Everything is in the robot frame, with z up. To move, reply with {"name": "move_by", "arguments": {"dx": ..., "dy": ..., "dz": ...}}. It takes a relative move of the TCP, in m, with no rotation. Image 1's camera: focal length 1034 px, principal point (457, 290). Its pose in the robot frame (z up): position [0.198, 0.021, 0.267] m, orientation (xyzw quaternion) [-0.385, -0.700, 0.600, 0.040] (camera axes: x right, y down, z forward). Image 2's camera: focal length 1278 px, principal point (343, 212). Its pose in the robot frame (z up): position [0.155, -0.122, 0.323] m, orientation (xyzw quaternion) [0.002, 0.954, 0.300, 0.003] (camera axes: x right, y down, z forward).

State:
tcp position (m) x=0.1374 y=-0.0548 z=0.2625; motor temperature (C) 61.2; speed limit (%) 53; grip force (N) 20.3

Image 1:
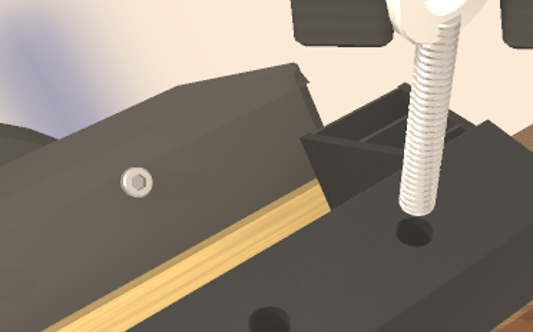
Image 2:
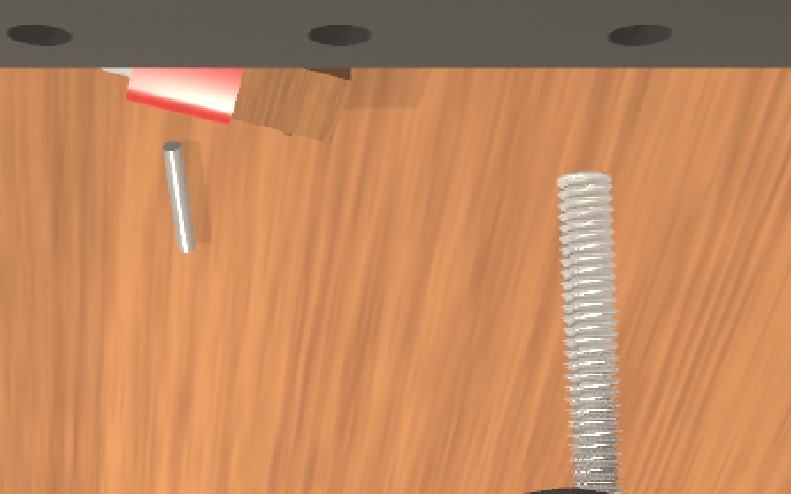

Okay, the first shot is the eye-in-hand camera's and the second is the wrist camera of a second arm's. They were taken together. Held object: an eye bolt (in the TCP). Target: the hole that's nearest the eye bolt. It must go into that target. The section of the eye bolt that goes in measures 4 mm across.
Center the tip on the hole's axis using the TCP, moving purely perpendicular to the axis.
{"name": "move_by", "arguments": {"dx": -0.0038, "dy": -0.0022, "dz": 0.0021}}
